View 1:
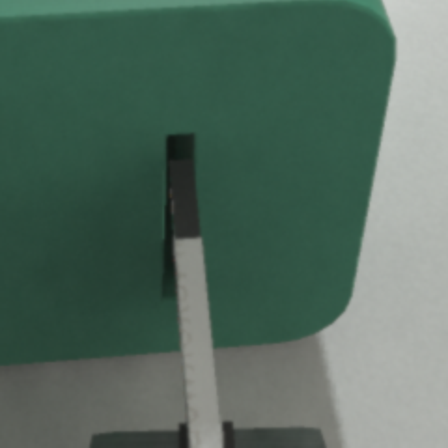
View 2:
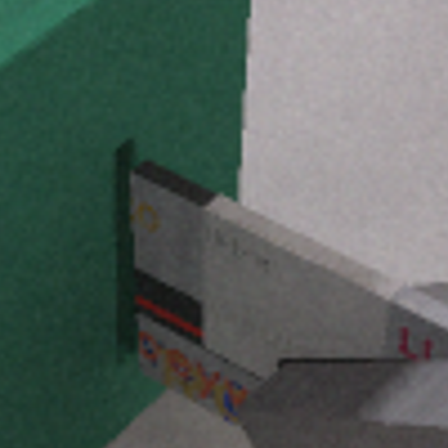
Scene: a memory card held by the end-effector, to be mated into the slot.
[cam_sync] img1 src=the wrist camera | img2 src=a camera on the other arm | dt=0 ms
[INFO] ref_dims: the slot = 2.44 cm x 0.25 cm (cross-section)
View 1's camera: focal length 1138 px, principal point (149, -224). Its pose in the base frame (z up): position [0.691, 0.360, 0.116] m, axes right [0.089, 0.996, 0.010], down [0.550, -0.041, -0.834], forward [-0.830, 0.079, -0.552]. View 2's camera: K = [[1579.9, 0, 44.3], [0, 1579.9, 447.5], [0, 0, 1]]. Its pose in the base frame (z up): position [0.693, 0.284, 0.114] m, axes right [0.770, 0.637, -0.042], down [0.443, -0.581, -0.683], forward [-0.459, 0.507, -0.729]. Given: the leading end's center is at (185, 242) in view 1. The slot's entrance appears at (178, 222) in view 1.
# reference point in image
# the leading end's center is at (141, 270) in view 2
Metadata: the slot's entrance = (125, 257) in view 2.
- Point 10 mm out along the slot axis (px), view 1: (190, 325)
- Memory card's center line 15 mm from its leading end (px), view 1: (199, 407)
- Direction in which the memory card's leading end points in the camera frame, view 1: [-0.05, -0.55, 0.83]
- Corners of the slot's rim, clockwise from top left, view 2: (115, 151), (134, 136), (134, 350), (118, 365)
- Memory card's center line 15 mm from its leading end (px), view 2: (279, 344)
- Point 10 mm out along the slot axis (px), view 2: (218, 303)
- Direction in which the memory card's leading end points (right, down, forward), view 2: [-0.75, -0.46, 0.48]
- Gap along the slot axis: 0.0013 m
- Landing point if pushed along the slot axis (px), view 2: (129, 265)
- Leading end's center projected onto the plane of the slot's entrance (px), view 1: (183, 229)
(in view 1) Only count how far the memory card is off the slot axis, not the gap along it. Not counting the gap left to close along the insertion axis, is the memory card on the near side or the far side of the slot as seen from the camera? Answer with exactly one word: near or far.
far
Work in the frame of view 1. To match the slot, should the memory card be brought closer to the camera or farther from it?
Closer
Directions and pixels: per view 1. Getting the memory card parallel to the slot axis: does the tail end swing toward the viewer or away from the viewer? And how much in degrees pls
Away, 0.3 degrees
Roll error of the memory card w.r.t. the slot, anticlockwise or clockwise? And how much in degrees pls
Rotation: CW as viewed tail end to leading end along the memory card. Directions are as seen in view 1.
Anticlockwise, 3.3 degrees
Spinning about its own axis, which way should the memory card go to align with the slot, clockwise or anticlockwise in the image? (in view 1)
It should go clockwise.
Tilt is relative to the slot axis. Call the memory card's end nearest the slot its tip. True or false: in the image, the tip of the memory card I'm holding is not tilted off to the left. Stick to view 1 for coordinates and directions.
True
